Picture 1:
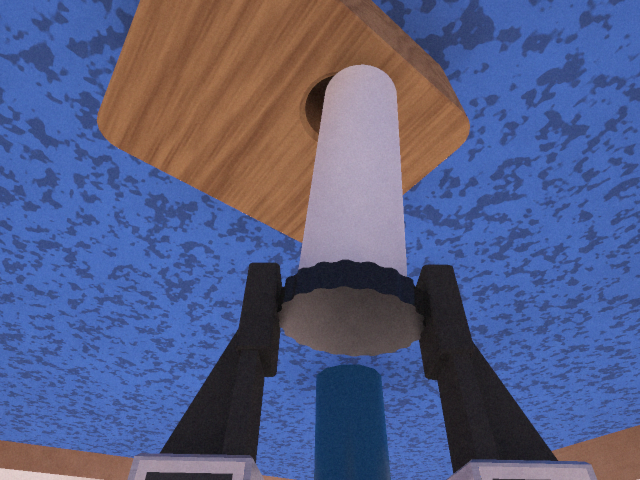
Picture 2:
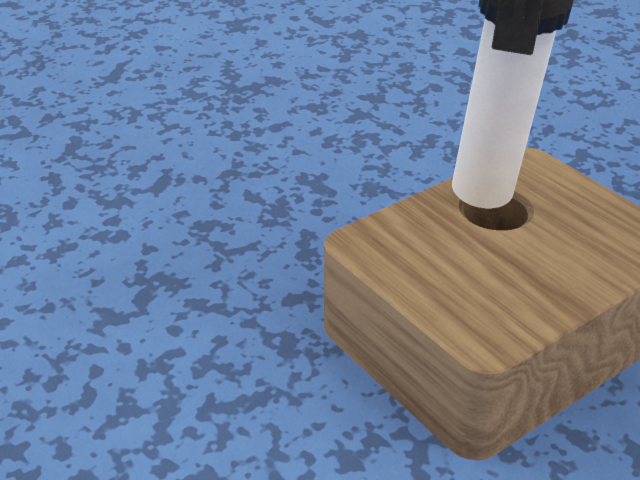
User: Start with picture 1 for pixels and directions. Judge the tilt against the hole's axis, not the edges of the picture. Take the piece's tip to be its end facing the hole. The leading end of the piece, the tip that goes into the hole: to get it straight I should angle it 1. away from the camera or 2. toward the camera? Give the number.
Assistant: 1
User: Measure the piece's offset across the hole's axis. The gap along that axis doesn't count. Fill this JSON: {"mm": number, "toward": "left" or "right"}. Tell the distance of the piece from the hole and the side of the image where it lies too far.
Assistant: {"mm": 7.5, "toward": "right"}
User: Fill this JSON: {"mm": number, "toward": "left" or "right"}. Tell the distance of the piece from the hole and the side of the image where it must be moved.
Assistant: {"mm": 7.5, "toward": "left"}
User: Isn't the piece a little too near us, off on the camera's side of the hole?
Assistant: Yes
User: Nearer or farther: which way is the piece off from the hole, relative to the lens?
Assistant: Nearer
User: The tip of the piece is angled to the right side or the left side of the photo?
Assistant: It is angled to the right side.
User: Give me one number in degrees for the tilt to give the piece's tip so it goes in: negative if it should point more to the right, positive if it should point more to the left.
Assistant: +6°
